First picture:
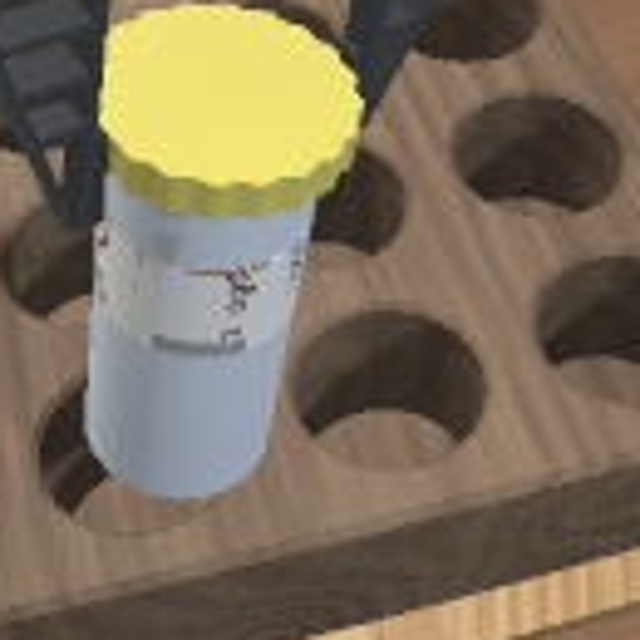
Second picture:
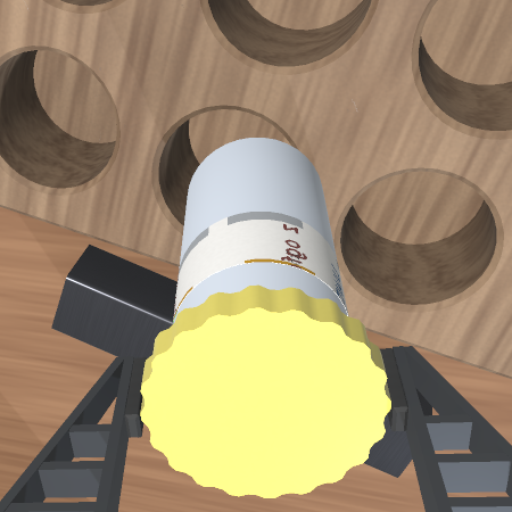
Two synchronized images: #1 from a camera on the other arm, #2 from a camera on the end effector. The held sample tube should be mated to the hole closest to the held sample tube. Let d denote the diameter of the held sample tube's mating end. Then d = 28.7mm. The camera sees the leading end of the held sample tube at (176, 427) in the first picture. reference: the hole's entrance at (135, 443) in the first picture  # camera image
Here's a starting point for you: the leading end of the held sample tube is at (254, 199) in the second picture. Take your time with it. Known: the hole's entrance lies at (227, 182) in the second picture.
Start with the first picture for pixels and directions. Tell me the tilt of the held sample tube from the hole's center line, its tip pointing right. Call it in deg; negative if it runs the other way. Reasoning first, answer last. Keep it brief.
Tip at (176, 427)
50 mm back along its center line: (206, 199)
If it were straight, that would be at (142, 216)
The difference has a component of 67.4 px right
At about 7.5 px/mm, that's 67.4 / 7.5 = 9.0 mm
Its rear end leans asin(9.0 / 50) = 10° that way, so its tip points left
So: -10

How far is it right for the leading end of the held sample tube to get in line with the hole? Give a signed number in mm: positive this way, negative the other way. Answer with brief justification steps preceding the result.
Tip at (176, 427), hole at (135, 443)
Gap along the axis ≈ 2.5 mm
Pushed straight in, it lands at (177, 436)
Its miss has a component of 42.8 px right
Scale that way ≈ 6.29 px/mm
Offset = 42.8 / 6.29 = 6.8 mm
So: -6.8

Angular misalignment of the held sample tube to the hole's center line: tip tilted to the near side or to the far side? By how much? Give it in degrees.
near side, 2°
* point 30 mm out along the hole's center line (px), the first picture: (112, 327)
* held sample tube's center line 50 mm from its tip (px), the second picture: (259, 334)
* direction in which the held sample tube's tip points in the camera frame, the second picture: [0.09, -0.57, 0.82]
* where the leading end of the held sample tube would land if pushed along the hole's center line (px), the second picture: (256, 194)
